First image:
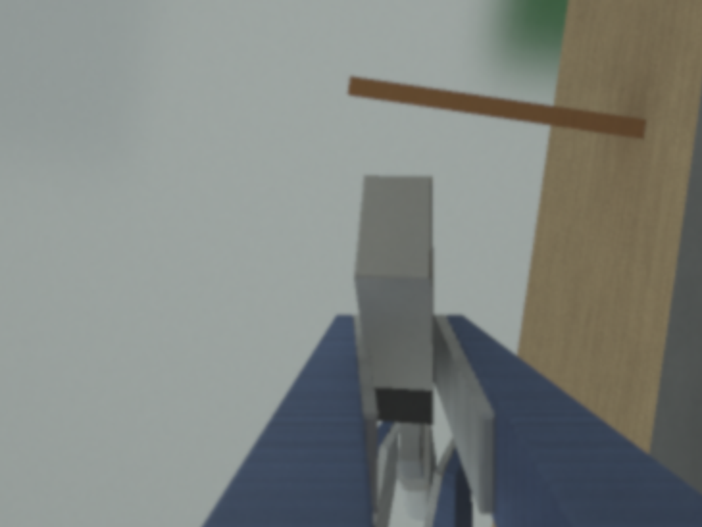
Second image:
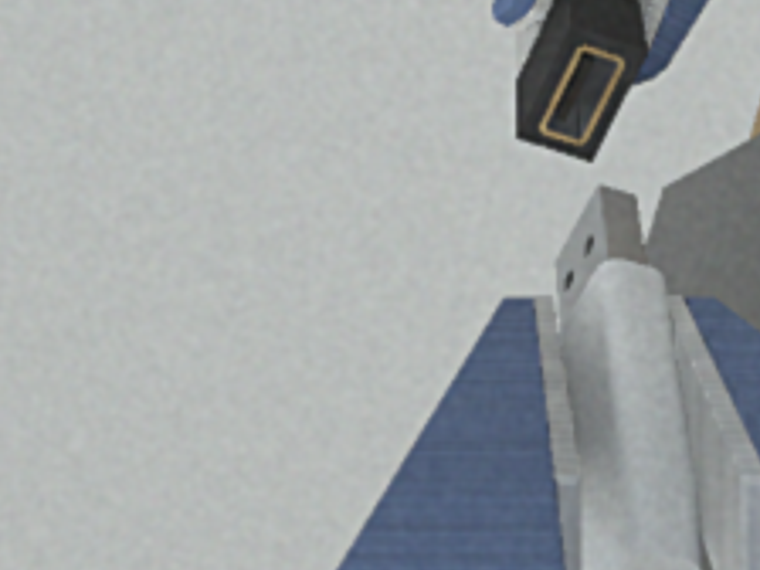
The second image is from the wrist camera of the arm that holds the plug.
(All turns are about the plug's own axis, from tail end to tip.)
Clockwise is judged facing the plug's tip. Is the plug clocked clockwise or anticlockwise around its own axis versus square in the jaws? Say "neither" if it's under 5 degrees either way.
Anticlockwise
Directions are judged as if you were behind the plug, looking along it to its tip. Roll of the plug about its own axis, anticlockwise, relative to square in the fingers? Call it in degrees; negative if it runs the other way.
-20.9
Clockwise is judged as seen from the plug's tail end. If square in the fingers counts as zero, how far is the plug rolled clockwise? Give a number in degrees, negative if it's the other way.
20.9
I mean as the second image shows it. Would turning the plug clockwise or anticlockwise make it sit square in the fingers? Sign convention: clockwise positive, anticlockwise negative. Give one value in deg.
-20.9
